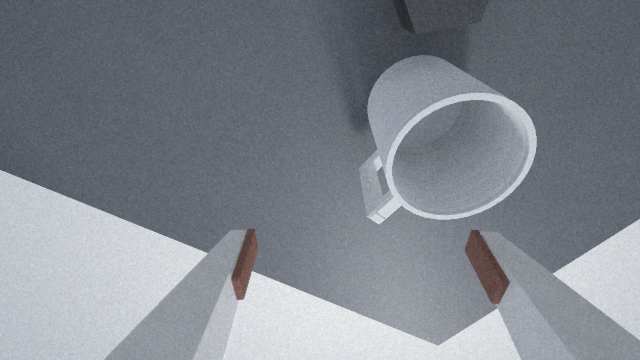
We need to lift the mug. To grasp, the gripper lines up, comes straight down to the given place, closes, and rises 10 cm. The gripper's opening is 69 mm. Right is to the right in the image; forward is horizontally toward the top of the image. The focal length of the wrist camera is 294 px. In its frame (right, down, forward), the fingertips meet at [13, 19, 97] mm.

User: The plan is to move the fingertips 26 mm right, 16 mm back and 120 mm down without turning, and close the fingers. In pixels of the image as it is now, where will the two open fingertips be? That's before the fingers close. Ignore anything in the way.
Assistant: [332, 135] and [431, 135]

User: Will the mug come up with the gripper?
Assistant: Yes.

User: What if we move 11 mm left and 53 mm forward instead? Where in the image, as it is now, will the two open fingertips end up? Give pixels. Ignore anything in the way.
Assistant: [184, 73] and [479, 70]

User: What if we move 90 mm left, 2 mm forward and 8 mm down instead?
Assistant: [15, 212] and [203, 213]
